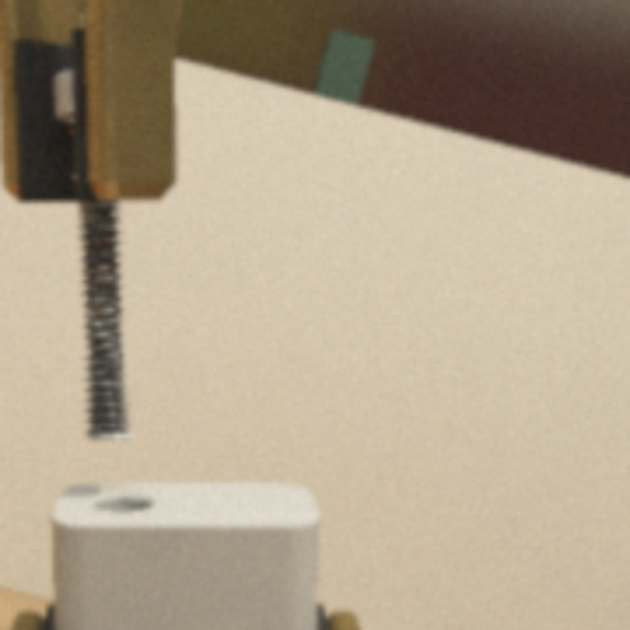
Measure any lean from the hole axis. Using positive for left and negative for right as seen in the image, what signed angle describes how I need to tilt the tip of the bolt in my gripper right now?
2°
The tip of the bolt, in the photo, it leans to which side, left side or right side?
right
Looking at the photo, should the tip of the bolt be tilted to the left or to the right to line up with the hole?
To the left.
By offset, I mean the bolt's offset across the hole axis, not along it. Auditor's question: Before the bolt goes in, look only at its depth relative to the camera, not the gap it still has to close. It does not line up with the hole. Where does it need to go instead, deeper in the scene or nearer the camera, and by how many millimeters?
Nearer the camera, 4.3 mm
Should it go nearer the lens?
Yes
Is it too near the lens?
No
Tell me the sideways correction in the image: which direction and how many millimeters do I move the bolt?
Right, 1.5 mm
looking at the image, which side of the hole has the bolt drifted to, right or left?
left
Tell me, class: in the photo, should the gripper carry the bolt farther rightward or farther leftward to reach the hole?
It should carry it farther rightward.
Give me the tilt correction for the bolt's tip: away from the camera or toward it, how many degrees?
Away from the camera, 7°
